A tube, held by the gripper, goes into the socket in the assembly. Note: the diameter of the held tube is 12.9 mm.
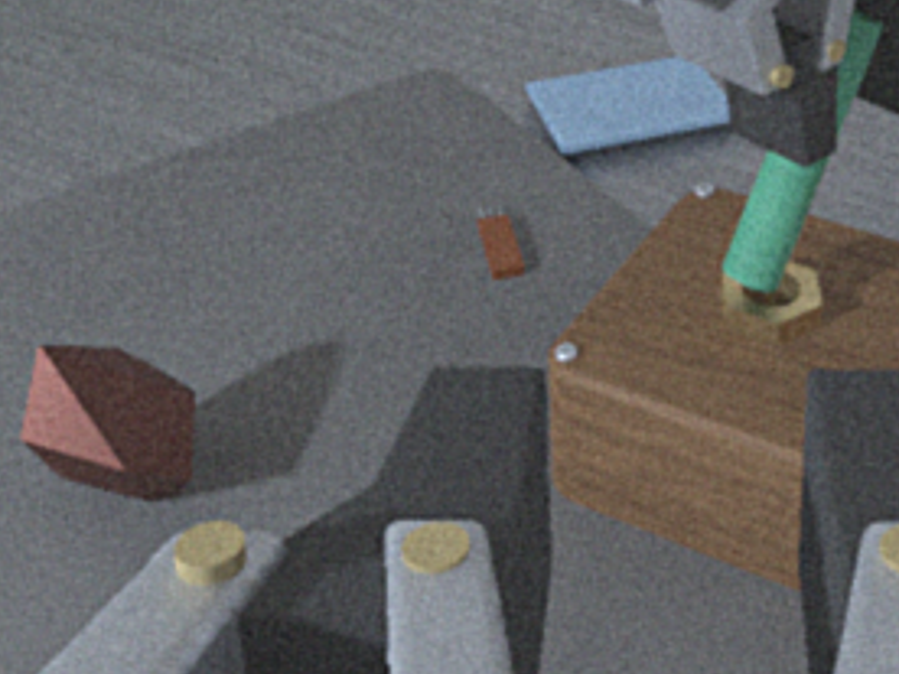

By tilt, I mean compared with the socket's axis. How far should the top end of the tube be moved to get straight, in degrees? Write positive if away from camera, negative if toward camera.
-18°

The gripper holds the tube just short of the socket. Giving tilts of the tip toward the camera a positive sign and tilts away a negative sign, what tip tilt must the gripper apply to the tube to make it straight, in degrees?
-18°

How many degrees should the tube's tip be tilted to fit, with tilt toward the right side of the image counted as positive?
17°

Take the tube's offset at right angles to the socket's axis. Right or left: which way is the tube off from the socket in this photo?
It's off to the left.

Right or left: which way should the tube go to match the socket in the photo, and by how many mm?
Right, 4.8 mm

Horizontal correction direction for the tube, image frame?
right

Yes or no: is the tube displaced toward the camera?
Yes

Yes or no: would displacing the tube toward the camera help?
No
